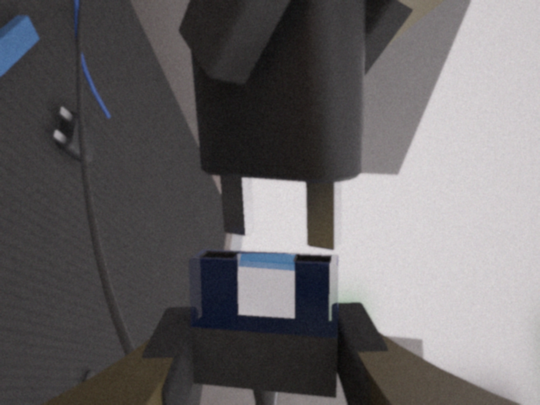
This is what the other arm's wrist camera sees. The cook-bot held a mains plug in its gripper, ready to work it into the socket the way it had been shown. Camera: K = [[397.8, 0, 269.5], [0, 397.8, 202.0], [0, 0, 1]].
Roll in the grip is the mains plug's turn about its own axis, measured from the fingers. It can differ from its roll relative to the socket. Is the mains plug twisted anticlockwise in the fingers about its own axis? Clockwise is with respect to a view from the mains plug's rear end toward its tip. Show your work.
Across its tip, its midline runs from [229, 231] to [338, 248]
Square in the fingers, that would run from [241, 226] to [327, 255]
So it's rolled about 18° anticlockwise
Answer: yes
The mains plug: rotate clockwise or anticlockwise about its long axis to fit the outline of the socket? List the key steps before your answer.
Across its tip, its midline runs from [229, 231] to [338, 248]
Matched to the socket, that would run from [219, 237] to [342, 240]
So it's rolled about 20° clockwise
Answer: anticlockwise
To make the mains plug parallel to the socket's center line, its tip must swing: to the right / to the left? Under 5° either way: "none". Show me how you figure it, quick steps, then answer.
Tip at [279, 239]
30 mm back along its center line: [274, 103]
If it were straight, that would be at [278, 104]
The difference has a component of 4.8 px to the left
At about 4.68 px/mm, that's 4.8 / 4.68 = 1.0 mm
Its rear end leans asin(1.0 / 30) = 2° that way, so its tip points to the right
Answer: none
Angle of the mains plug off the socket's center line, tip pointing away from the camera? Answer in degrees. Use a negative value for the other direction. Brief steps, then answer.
Tip at [279, 239]
30 mm back along its center line: [274, 103]
If it were straight, that would be at [278, 104]
The difference has a component of 2.2 px nearer to the camera
At about 0.56 px/mm, that's 2.2 / 0.56 = 3.9 mm
Its rear end leans asin(3.9 / 30) = 7° that way, so its tip points further from the camera
Answer: 7
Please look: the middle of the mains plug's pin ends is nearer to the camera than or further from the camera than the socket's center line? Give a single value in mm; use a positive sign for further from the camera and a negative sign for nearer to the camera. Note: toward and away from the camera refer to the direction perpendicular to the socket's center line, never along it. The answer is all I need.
-0.5
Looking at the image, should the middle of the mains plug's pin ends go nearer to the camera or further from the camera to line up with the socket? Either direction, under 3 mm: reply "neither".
neither
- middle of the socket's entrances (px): [264, 256]
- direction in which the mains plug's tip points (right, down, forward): [0.04, 0.97, 0.26]
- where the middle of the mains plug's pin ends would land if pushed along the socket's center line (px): [279, 256]
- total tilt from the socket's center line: 8°
